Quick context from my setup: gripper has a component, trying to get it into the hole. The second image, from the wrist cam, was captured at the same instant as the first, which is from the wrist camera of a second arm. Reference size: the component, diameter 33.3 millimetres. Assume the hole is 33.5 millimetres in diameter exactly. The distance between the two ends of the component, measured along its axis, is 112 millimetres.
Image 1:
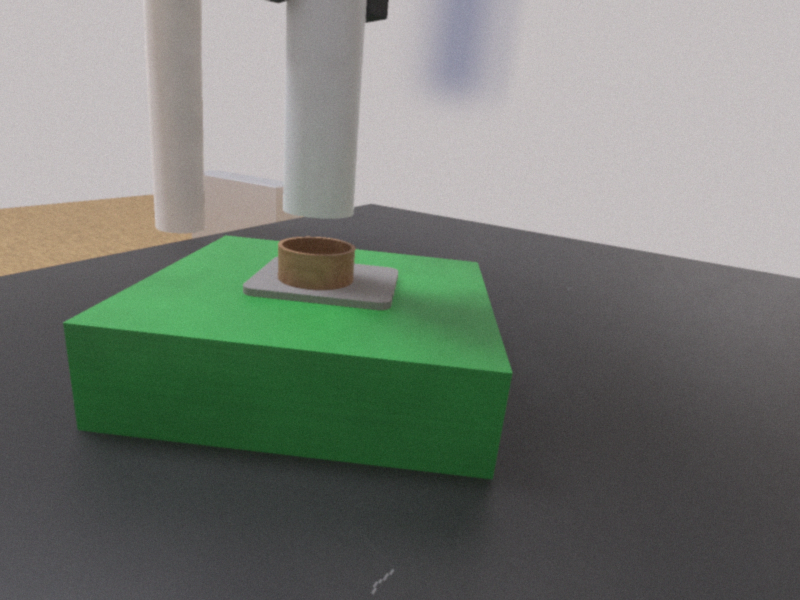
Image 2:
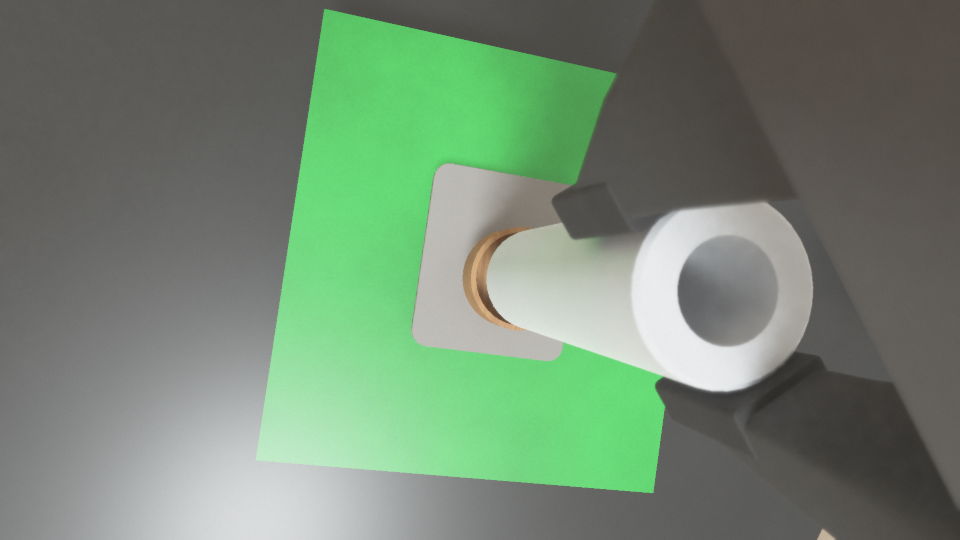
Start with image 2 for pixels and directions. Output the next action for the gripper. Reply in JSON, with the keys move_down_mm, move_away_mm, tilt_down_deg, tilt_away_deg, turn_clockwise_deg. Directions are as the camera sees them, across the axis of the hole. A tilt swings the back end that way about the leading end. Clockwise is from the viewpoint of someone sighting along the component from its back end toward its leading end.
{"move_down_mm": 0.0, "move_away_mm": 0.0, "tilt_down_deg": 0, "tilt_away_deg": 0, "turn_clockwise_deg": 0}
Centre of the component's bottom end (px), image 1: [318, 211]
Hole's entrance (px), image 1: [317, 245]
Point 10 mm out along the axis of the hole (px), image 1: [318, 225]
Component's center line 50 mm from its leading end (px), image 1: [322, 99]
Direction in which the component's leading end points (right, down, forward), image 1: [-0.09, 0.94, 0.33]
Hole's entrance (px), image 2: [521, 278]
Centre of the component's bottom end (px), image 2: [535, 279]
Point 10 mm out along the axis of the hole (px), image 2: [529, 279]
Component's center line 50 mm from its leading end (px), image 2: [590, 282]
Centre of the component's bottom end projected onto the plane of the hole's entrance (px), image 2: [521, 278]
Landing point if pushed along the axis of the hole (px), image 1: [317, 245]
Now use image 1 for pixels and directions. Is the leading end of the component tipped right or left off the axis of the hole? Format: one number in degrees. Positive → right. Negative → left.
0
